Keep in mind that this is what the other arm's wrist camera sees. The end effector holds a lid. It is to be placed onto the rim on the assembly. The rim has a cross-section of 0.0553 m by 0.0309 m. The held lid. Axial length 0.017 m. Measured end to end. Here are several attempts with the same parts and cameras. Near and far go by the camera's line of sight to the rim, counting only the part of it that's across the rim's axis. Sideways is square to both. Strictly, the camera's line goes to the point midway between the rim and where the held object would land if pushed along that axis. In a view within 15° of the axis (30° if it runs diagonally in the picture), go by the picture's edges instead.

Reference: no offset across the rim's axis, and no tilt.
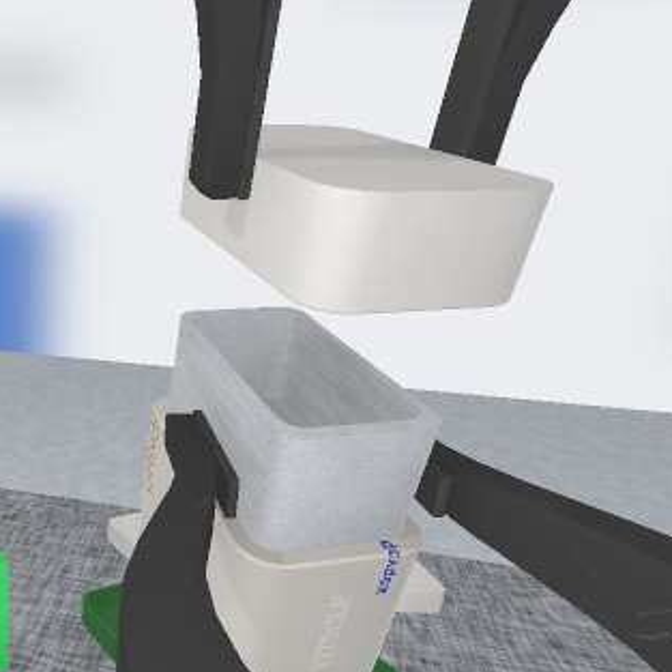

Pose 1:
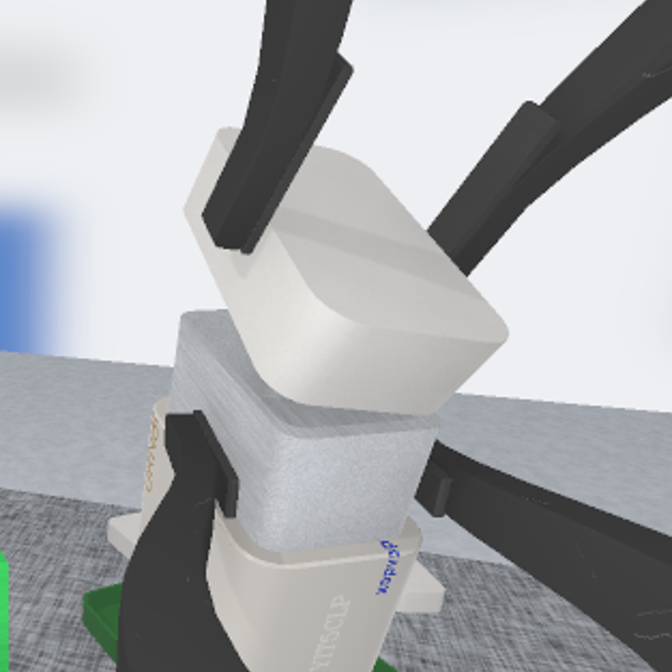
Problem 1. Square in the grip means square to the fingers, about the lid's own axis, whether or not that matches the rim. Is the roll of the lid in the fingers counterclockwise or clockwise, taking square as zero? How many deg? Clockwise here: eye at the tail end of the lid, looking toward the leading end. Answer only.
0.0°

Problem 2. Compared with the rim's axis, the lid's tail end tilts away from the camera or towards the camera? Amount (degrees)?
9.7° towards

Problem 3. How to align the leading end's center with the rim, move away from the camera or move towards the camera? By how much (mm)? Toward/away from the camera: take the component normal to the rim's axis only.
2 mm towards

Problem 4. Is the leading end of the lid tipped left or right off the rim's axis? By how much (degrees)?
18.5° left

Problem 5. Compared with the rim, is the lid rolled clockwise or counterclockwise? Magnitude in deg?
0.7° clockwise
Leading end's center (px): (297, 295)

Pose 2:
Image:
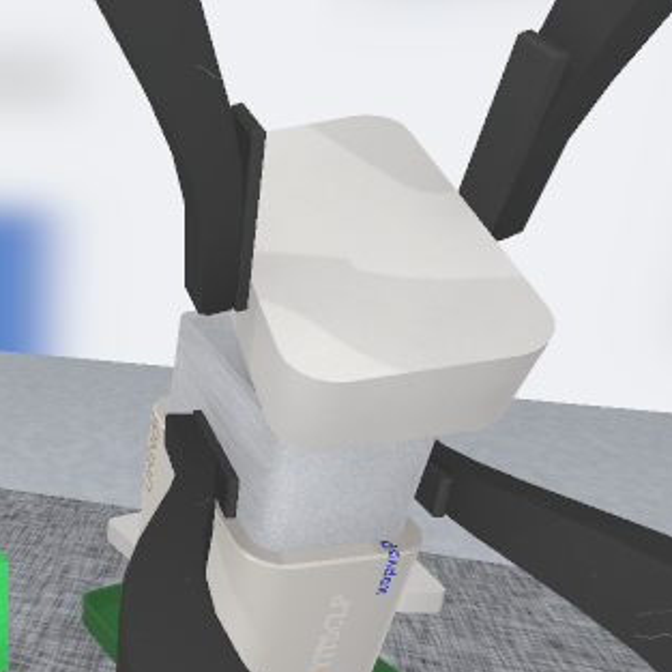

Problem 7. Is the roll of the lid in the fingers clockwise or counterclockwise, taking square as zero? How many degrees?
7.3° clockwise

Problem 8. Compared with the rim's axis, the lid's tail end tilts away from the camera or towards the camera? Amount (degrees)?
24.1° towards

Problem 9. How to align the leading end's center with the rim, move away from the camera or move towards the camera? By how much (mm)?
7 mm away

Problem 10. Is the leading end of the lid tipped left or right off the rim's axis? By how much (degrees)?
0.5° right

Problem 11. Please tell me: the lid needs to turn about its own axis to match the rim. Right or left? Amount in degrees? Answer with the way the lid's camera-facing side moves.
7.3° right
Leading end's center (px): (332, 303)
